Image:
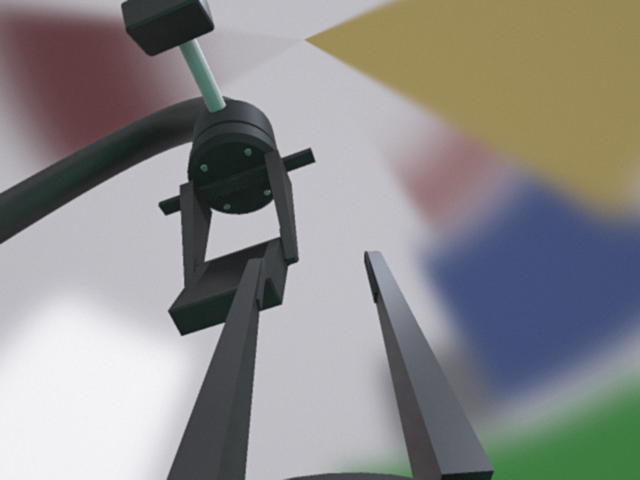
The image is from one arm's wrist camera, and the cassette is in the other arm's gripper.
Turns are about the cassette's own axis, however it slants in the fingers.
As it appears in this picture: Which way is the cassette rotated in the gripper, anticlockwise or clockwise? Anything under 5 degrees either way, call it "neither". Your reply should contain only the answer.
neither
